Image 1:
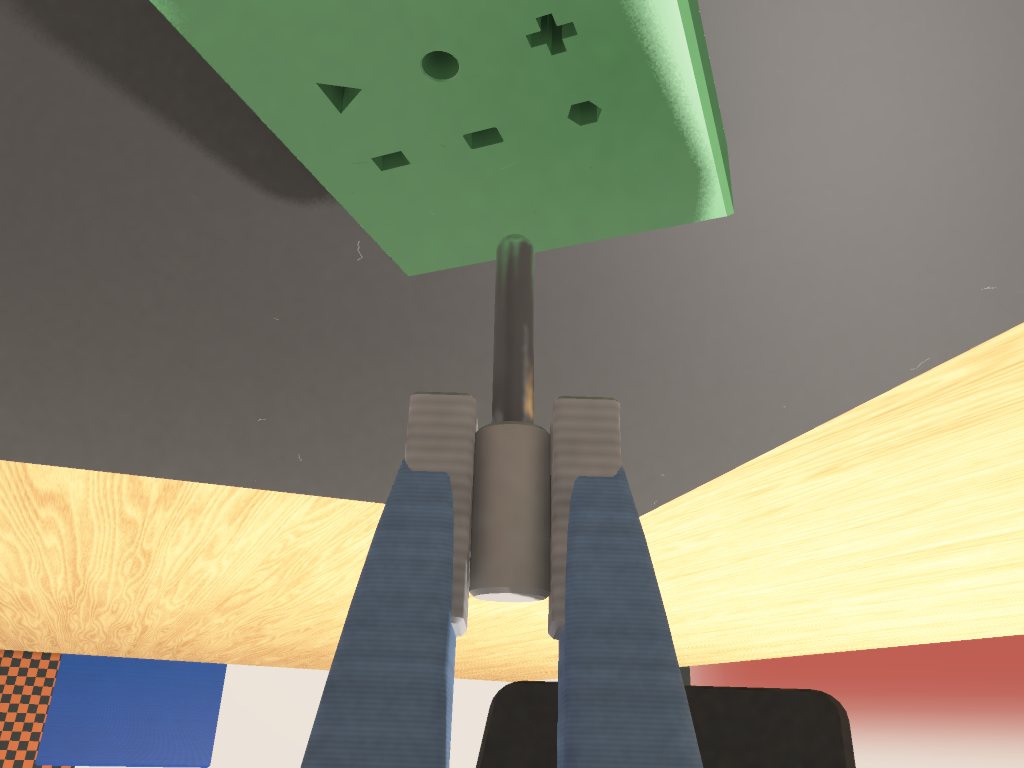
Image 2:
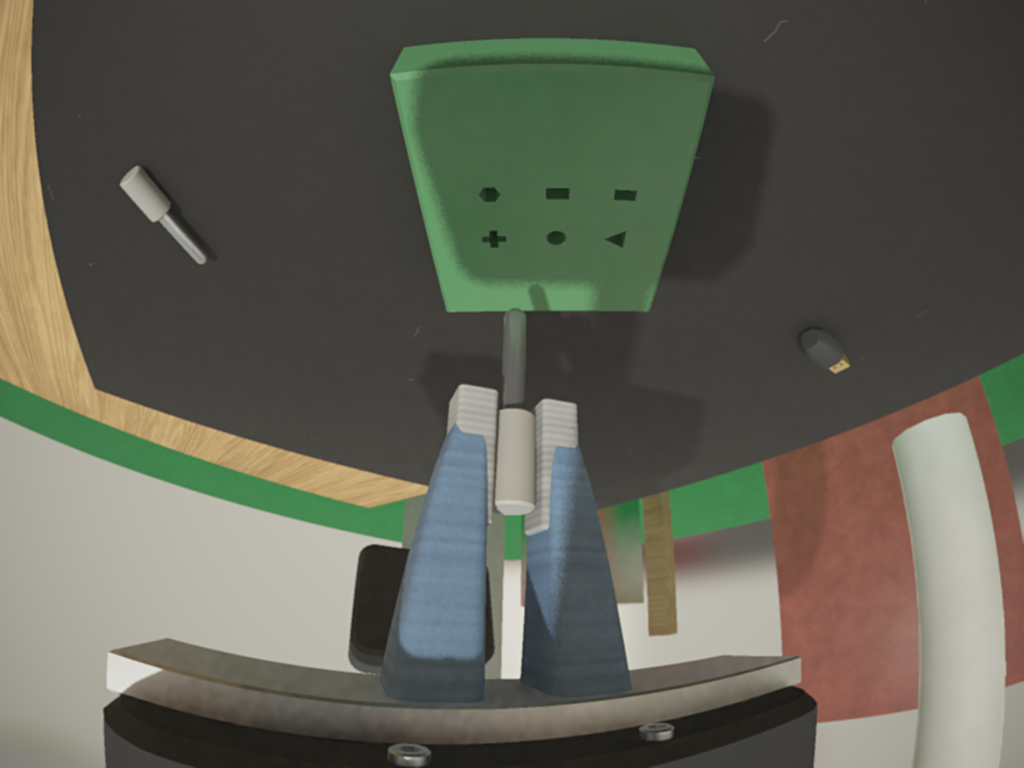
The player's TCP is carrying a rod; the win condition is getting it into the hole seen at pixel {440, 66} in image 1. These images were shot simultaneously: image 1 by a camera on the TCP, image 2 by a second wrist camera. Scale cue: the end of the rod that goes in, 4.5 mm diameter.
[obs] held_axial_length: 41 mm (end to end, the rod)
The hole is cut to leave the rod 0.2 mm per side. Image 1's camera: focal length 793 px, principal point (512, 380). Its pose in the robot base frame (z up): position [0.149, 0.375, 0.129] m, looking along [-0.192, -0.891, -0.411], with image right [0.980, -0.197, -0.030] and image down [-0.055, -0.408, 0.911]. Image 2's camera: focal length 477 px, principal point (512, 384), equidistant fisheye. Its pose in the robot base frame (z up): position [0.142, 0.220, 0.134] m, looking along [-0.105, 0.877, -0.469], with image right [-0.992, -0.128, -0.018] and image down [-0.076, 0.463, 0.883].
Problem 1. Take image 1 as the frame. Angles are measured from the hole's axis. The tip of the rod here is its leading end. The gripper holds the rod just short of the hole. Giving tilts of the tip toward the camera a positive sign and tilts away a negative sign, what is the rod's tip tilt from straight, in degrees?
+1.8°
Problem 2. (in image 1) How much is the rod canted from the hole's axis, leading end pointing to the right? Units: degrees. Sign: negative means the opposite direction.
-1.0
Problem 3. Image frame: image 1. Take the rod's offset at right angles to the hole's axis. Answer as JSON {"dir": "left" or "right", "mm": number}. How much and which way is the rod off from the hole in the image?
{"dir": "right", "mm": 10.6}
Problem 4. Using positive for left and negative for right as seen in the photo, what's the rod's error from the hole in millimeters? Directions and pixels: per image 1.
-10.6 mm
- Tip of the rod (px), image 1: (515, 237)
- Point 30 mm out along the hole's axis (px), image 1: (422, 261)
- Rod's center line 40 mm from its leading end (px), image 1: (510, 582)
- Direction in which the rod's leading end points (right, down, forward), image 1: [0.01, -0.92, 0.38]
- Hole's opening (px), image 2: (556, 238)
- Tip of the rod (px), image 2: (515, 310)
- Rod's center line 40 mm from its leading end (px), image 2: (510, 501)
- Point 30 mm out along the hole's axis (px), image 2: (561, 339)
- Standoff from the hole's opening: 25.7 mm
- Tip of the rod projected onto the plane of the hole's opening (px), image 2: (516, 225)
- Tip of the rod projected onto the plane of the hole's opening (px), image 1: (520, 73)
